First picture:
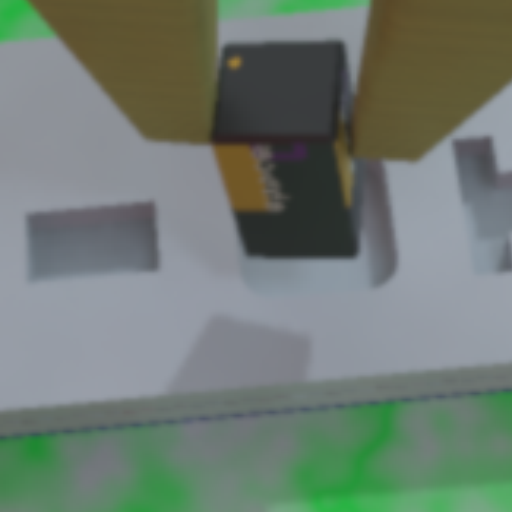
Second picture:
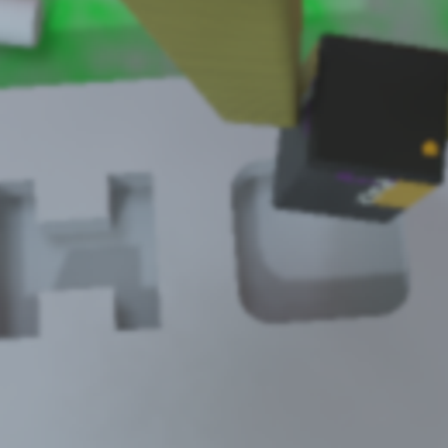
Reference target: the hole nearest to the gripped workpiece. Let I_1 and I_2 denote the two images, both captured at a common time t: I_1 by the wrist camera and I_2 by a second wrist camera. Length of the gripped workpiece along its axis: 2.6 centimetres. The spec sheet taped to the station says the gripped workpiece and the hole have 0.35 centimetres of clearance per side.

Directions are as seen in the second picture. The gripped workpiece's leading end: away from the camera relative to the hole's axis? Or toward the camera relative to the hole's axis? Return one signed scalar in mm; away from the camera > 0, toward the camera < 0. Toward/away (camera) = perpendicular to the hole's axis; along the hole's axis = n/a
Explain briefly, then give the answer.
The second picture: tip at x=336, y=158, hole at x=319, y=236
The first picture: tip at x=306, y=212, hole at x=313, y=220
Let g be the gap along the axis, d the offset away from the second picture's camera, and s the offset to the right in the second picture
s ≈ 0.5 mm
In the second picture it looks 9.3 mm out along the axis: 0.3 g + 0.95 d = 9.3
In the first picture it looks 0.9 mm out along the axis: 0.4 g - 0.91 d + 0.08 s = 0.9
Solving: g = 14.2 mm, d = 5.3 mm
=> 5.3

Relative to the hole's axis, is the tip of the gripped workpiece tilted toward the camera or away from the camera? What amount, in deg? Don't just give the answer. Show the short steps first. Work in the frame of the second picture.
Tip at x=336, y=158
20 mm back along its center line: x=370, y=120
If it were straight, that would be at x=346, y=92
The difference has a component of 22.8 px toward the camera
At about 8.92 px/mm, that's 22.8 / 8.92 = 2.6 mm
Its rear end leans asin(2.6 / 20) = 7° that way, so its tip points away from the camera
=> away, 7 deg

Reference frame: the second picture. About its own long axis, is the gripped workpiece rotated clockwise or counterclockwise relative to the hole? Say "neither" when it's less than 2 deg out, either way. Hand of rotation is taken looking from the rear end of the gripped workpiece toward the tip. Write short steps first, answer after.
Across its tip, its midline runs from x=283, y=150 to x=388, y=165
Matched to the hole, that would run from x=282, y=160 to x=388, y=156
So it's rolled about 10° clockwise
=> clockwise

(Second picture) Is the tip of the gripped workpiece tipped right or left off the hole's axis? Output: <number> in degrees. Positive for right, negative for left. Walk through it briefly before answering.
Tip at x=336, y=158
20 mm back along its center line: x=370, y=120
If it were straight, that would be at x=346, y=92
The difference has a component of 28.3 px right
At about 9.61 px/mm, that's 28.3 / 9.61 = 2.9 mm
Its rear end leans asin(2.9 / 20) = 8° that way, so its tip points left
=> -8
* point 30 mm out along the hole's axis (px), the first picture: x=317, y=118
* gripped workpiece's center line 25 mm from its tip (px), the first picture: x=278, y=93
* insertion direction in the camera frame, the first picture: [0.05, 0.40, 0.92]
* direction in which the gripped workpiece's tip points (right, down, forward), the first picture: [0.18, 0.53, 0.83]
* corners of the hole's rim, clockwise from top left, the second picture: x=228, y=162, x=396, y=150, x=414, y=313, x=240, y=326
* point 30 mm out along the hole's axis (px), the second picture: x=332, y=153
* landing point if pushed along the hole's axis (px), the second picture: x=330, y=197
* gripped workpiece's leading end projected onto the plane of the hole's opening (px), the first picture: x=305, y=255

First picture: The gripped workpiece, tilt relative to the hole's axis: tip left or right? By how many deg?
right, 8 deg

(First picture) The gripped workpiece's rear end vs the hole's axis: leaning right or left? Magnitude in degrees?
left, 8 deg

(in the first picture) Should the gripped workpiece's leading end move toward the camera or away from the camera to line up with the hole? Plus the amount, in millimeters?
away, 5.2 mm

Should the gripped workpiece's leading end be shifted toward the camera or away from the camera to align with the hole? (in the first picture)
away

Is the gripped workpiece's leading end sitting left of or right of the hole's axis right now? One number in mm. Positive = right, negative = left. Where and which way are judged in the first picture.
-1.0

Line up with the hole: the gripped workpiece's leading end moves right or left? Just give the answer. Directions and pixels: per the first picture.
right
